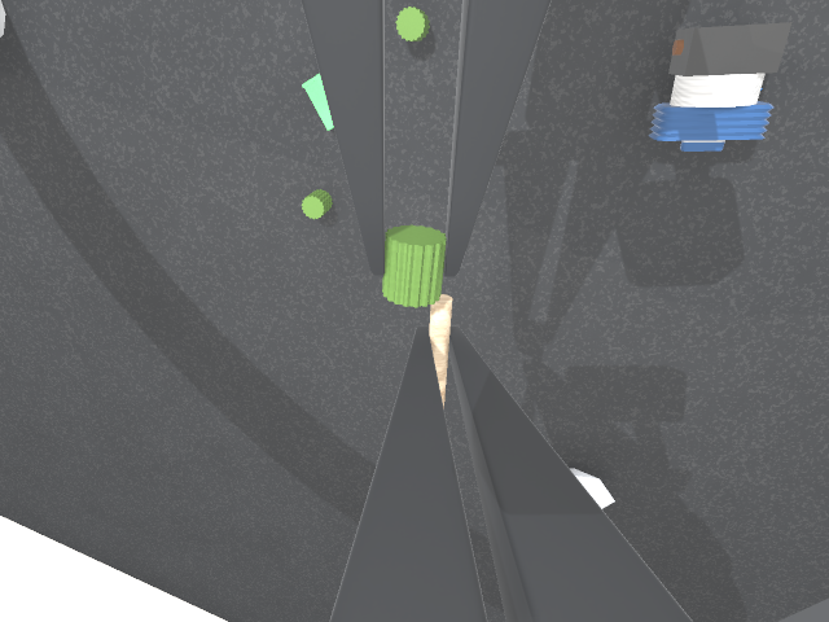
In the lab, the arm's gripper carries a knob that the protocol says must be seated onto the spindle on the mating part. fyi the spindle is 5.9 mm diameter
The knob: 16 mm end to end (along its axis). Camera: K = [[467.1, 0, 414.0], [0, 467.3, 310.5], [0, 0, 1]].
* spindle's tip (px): (441, 298)
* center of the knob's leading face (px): (411, 293)
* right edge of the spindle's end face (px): (452, 299)
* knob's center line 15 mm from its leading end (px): (416, 239)
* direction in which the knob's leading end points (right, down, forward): [-0.08, 0.88, 0.47]
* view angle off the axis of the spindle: 64°
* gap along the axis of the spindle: 3 mm
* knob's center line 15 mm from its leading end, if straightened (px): (413, 239)
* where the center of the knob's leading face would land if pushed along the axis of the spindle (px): (411, 304)

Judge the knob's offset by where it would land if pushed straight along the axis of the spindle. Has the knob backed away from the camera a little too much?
No

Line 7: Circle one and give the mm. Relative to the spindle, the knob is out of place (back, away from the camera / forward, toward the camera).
Forward, toward the camera, 5 mm

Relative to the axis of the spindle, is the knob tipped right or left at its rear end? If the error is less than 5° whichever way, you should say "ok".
ok

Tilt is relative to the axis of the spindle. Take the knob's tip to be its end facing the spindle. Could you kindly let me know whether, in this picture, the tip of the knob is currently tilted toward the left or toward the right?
The tip is tilted toward the left.
